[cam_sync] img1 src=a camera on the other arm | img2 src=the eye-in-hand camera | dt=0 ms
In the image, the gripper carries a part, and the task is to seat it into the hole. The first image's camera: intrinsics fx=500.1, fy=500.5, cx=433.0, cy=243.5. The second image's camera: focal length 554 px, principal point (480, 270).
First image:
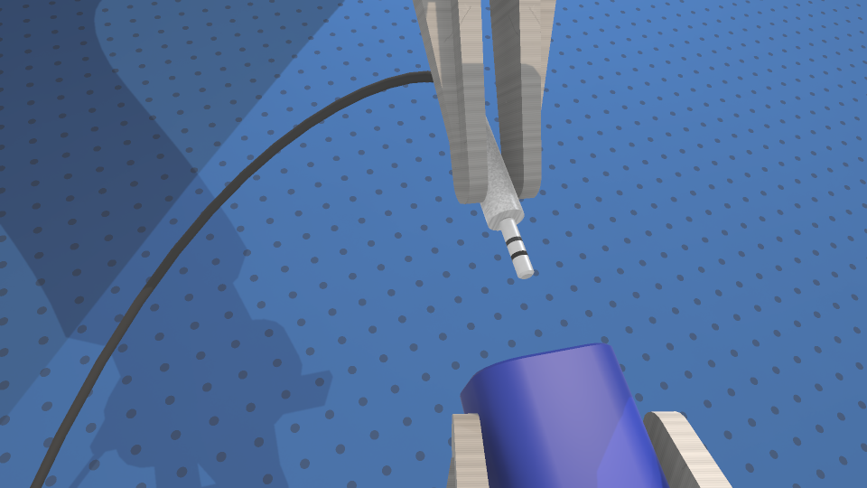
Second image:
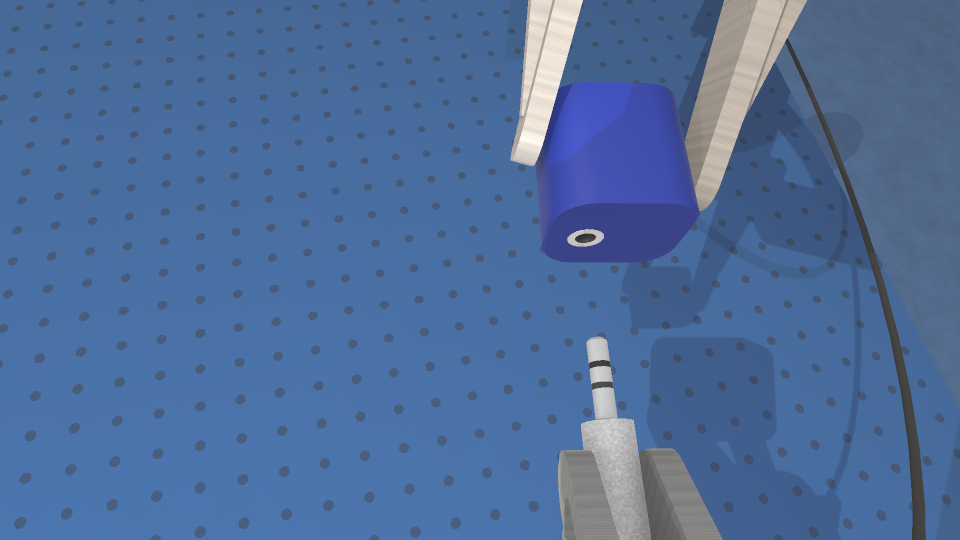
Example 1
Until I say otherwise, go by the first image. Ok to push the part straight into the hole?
Yes. It's lined up and straight, so guide it straight in.
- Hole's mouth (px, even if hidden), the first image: (558, 366)
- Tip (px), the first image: (526, 276)
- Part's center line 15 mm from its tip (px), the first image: (504, 216)
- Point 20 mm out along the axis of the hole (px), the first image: (525, 273)
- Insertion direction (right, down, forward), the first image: [0.22, 0.85, -0.47]
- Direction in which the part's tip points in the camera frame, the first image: [0.24, 0.85, -0.47]
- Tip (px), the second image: (596, 338)
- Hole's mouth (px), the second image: (585, 238)
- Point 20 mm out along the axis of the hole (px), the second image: (597, 342)
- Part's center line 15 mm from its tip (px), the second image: (607, 429)
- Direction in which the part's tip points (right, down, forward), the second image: [-0.04, -0.91, 0.41]
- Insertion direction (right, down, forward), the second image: [-0.02, -0.91, 0.41]
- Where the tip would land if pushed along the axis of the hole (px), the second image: (585, 238)
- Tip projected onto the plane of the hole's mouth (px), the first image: (558, 367)

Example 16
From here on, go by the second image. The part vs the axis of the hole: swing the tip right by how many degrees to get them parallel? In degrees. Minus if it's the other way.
1
